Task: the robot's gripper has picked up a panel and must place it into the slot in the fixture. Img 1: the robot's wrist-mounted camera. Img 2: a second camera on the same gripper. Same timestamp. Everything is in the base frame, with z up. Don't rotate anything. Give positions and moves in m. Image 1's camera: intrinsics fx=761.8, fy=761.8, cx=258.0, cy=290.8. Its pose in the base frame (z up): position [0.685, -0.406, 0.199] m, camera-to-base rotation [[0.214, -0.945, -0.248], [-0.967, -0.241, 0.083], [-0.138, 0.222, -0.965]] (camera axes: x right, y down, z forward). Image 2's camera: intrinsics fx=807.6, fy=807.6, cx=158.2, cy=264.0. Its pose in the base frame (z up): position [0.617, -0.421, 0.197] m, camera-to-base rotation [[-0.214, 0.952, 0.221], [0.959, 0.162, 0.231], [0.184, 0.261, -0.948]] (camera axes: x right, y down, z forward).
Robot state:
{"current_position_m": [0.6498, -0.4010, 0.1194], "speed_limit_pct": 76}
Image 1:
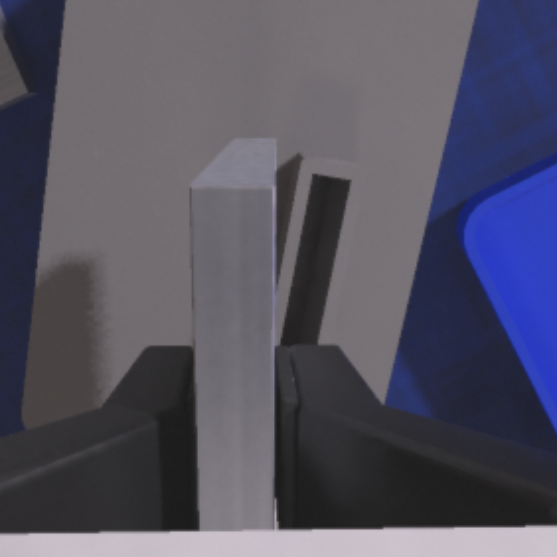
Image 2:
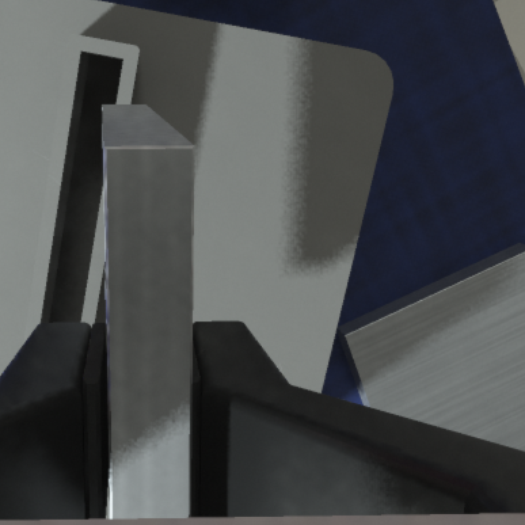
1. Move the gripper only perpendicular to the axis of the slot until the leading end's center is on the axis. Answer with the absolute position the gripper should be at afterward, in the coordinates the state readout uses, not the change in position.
[0.6444, -0.4111, 0.1178]
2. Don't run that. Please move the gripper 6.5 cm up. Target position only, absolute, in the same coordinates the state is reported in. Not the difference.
[0.6498, -0.4010, 0.1844]
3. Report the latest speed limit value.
76%
